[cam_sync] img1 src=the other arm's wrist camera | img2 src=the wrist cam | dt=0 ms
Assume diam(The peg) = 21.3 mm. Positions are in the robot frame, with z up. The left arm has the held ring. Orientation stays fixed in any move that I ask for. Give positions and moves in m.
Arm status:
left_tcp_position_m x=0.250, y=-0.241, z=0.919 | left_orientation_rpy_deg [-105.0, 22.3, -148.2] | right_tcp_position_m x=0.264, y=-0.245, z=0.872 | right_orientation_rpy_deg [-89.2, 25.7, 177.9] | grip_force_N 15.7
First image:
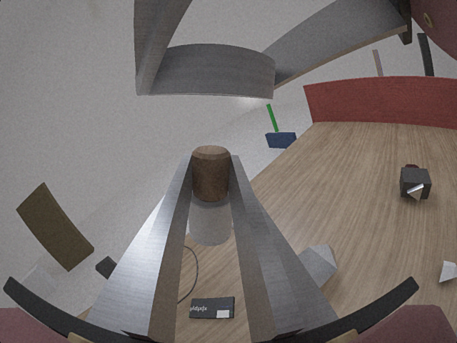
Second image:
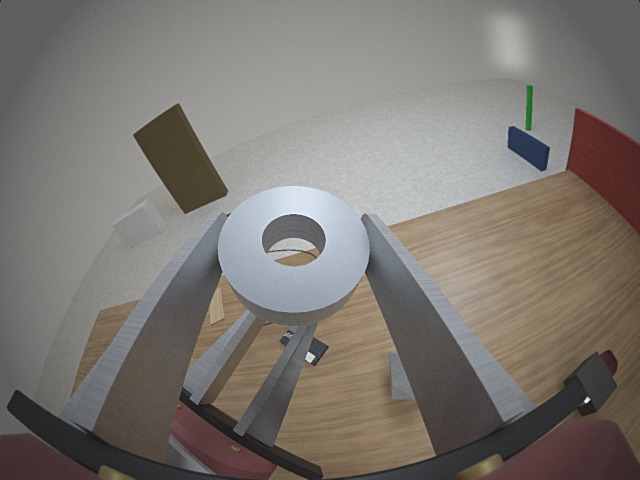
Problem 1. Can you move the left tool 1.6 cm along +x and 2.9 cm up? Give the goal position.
x=0.266, y=-0.241, z=0.948
